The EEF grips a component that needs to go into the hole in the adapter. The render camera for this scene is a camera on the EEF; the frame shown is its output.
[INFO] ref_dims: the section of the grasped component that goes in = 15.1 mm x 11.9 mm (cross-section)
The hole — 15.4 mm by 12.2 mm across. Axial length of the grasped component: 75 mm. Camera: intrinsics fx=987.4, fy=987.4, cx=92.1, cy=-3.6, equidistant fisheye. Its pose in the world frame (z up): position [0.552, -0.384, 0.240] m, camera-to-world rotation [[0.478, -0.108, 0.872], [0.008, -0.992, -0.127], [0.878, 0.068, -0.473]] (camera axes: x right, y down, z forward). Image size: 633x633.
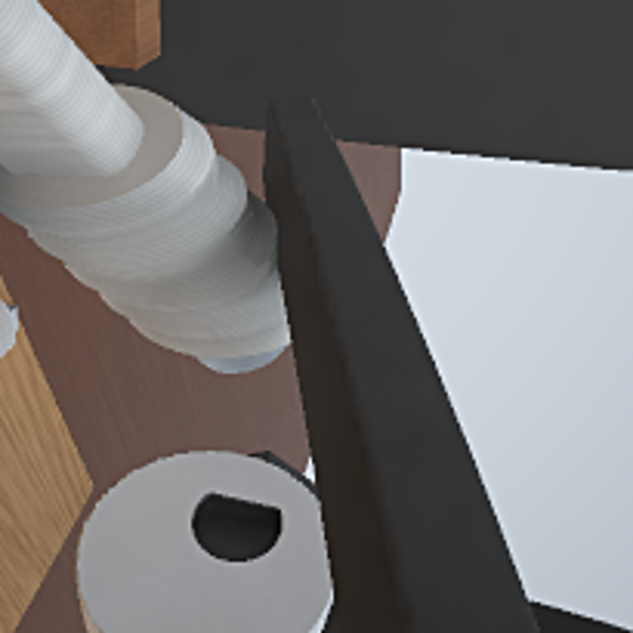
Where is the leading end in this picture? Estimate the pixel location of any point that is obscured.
[249, 324]
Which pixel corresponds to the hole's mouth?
[237, 522]
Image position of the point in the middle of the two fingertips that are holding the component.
[124, 152]
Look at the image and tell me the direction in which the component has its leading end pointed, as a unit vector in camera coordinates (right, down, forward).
[0.53, 0.65, 0.54]
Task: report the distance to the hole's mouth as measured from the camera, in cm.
18.3 cm
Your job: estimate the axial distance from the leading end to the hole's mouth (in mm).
63.6 mm
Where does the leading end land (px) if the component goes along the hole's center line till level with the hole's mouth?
[229, 541]
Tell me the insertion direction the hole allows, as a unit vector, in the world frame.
[0.41, -0.90, -0.14]
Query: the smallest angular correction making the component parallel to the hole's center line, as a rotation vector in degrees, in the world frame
[20, 12, -18]
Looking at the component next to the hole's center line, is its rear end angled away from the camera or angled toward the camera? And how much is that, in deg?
toward, 12°
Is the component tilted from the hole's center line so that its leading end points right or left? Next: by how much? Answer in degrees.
right, 27°
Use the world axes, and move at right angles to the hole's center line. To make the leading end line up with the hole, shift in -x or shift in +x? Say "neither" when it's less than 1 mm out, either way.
+x
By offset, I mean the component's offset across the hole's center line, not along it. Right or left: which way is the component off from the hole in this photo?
It's off to the left.
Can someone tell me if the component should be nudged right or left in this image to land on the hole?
It should be nudged right.
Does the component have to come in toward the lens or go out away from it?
out
